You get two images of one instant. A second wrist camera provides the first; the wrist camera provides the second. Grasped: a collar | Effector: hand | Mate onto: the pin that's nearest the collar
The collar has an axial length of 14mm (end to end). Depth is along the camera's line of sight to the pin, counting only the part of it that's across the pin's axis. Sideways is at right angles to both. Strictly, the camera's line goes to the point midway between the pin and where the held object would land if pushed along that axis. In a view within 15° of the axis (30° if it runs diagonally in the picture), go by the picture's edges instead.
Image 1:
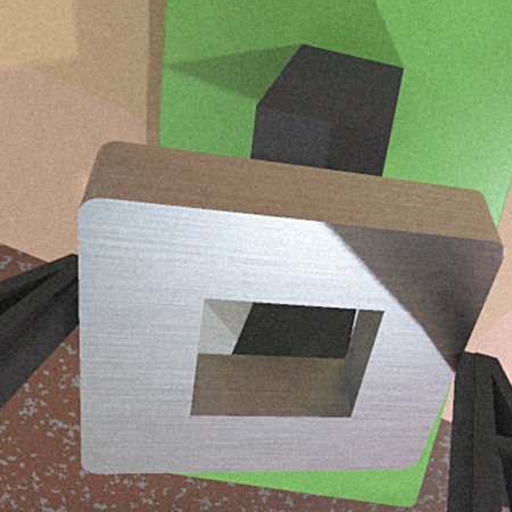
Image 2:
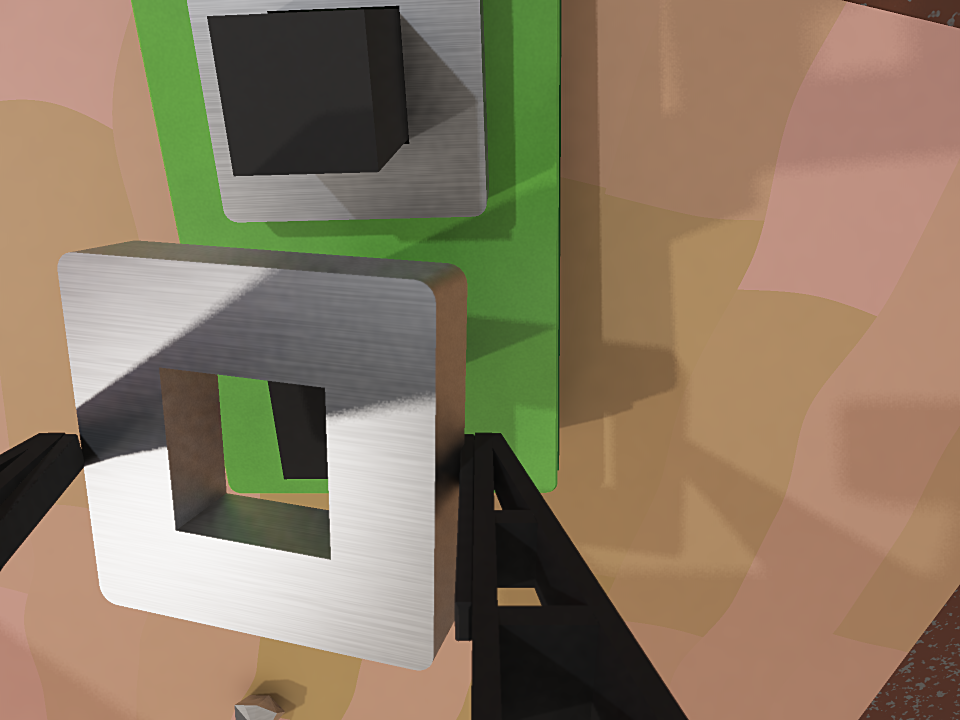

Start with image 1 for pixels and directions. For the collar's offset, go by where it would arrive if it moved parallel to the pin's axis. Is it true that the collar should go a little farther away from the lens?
No
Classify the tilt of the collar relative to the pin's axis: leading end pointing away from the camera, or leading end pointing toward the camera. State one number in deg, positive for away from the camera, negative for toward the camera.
-6
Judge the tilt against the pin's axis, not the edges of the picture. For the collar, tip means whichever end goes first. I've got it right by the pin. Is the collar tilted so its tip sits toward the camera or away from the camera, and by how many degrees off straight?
Tip toward the camera, 6°
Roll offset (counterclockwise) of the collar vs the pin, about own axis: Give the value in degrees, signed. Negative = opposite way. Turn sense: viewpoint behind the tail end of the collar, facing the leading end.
-2
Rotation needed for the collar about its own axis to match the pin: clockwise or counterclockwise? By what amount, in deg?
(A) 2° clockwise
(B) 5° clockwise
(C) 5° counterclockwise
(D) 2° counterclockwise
D
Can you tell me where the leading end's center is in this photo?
(283, 304)
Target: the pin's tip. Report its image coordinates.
(314, 180)
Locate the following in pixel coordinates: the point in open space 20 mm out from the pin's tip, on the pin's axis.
(295, 228)
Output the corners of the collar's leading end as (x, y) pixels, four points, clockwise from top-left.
(97, 136), (489, 190), (404, 413), (96, 408)
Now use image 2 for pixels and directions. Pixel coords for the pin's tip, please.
(337, 424)
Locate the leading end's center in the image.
(292, 430)
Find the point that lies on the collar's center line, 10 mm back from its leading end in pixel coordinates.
(259, 454)
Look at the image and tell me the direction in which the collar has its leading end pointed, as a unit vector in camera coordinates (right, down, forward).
[0.28, -0.27, 0.92]
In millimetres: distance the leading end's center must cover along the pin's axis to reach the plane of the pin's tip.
24.9 mm
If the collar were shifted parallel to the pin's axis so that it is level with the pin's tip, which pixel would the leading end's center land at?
(328, 366)
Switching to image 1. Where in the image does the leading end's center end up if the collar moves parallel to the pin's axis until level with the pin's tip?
(308, 236)
